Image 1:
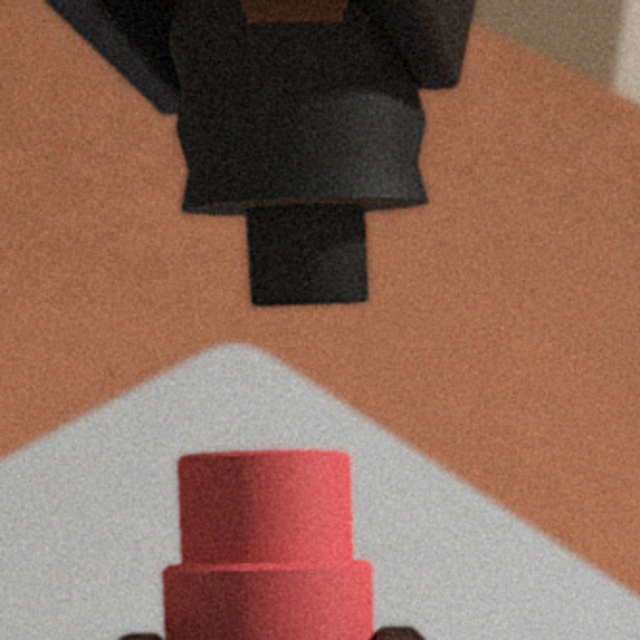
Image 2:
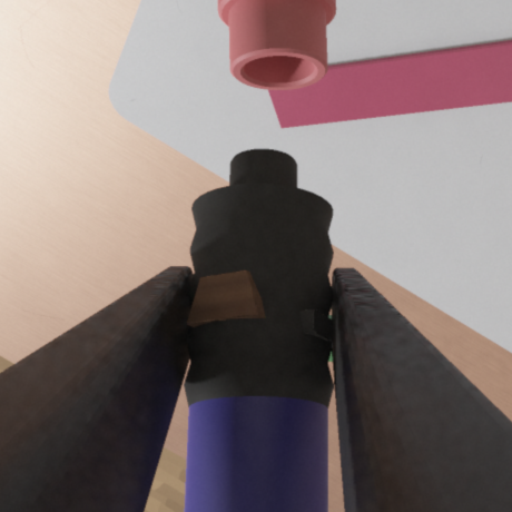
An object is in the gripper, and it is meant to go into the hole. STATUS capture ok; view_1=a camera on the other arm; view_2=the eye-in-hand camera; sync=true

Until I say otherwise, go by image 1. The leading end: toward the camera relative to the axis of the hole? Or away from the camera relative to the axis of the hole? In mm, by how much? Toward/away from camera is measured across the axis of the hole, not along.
Away, 2.2 mm
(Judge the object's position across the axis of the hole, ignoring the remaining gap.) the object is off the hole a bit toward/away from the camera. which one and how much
away, 2.2 mm
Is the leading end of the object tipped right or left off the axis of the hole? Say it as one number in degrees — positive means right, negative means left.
1.2
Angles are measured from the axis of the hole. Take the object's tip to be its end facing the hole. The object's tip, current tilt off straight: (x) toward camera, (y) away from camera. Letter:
y
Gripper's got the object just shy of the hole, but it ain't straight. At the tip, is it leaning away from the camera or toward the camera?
Away
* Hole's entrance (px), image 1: (263,454)
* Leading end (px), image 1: (309,305)
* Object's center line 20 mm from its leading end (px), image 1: (297,40)
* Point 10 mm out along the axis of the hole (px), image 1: (259,325)
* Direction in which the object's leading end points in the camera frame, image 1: [0.04, 0.98, 0.22]
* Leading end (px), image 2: (264,162)
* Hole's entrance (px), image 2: (279,72)
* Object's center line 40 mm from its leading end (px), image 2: (258,445)
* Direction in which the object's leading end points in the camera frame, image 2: [-0.01, -0.96, 0.29]
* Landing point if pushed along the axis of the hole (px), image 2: (262,83)
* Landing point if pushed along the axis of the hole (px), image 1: (314,454)
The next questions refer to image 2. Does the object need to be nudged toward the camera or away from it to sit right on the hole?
Toward it
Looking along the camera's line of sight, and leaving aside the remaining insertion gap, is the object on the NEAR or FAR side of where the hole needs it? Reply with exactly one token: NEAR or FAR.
FAR
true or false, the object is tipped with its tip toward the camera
false
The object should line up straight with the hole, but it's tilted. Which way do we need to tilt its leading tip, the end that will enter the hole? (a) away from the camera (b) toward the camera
b
